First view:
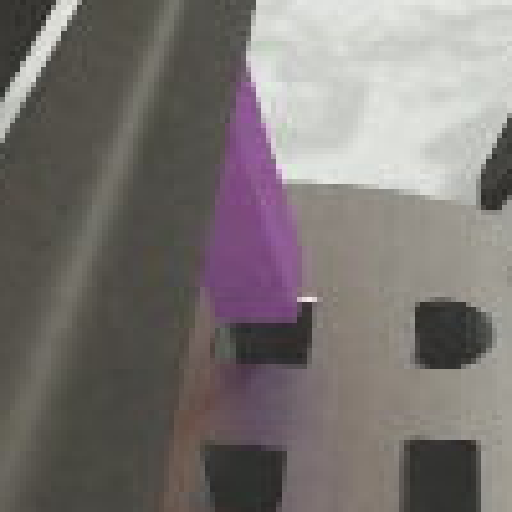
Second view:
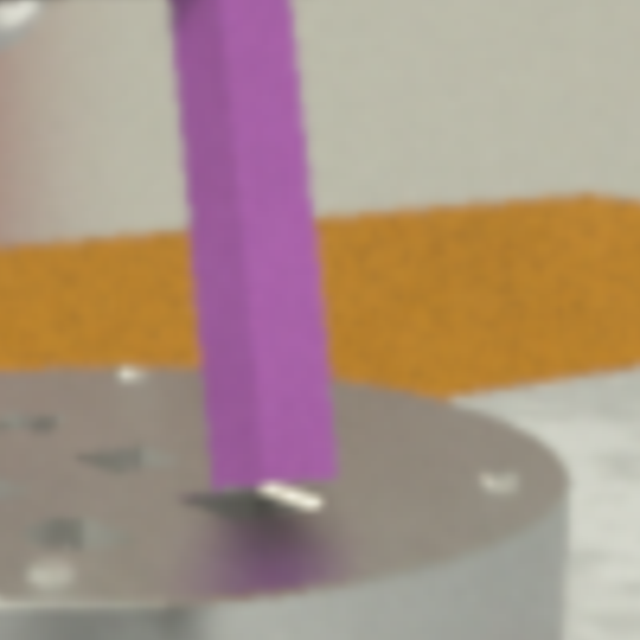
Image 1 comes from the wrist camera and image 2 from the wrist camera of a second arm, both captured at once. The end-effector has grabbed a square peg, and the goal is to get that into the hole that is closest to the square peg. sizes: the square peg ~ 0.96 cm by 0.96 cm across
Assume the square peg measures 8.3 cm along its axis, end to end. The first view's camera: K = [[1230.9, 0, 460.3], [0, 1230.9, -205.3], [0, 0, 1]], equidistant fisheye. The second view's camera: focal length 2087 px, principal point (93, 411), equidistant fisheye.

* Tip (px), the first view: (261, 288)
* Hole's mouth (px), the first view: (264, 329)
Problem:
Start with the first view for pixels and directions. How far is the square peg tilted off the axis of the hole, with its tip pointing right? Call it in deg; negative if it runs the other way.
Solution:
+7
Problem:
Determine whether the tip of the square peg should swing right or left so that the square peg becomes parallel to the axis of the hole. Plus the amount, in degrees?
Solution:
Left, 7°
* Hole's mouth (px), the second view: (246, 501)
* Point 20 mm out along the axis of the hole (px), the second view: (247, 319)
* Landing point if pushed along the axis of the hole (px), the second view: (274, 508)
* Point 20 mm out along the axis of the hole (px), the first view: (248, 201)
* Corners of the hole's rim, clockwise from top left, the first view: (225, 296), (314, 300), (305, 363), (211, 358)
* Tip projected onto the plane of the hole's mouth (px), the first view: (263, 305)
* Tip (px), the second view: (275, 483)
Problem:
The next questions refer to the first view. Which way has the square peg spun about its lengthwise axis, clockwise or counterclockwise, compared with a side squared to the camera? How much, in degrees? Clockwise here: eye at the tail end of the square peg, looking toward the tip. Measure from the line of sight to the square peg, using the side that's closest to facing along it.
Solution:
Clockwise, 22°
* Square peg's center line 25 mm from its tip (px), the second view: (253, 250)
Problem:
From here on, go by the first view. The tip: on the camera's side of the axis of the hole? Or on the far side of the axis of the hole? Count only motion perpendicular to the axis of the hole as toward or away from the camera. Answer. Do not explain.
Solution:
Far side
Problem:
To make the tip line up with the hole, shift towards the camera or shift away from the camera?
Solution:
Towards
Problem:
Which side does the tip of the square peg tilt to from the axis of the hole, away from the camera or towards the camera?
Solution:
Away
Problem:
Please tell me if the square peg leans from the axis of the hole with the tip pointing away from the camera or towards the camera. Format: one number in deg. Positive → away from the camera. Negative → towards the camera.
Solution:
+13
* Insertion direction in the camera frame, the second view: [0.01, 0.98, 0.22]
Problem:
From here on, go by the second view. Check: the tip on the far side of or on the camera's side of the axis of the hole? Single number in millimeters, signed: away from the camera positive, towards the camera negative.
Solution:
-3.0
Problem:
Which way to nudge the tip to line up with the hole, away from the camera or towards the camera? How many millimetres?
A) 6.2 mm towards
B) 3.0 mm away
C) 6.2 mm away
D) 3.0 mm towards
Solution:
B
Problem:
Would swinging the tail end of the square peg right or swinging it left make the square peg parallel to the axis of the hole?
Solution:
Right
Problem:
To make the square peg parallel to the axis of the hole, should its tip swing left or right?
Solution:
Left
